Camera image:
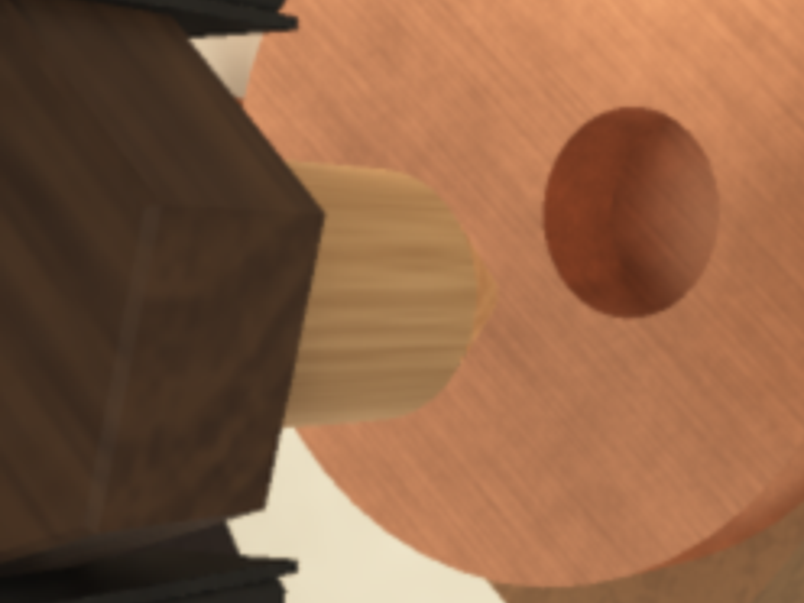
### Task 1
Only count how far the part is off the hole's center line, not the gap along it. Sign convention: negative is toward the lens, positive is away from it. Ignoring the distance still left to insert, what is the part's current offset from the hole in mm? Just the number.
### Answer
-1.5

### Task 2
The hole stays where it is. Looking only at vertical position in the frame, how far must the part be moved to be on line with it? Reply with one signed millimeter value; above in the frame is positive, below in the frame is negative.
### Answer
+6.8 mm

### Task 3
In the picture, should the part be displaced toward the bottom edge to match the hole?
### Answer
No
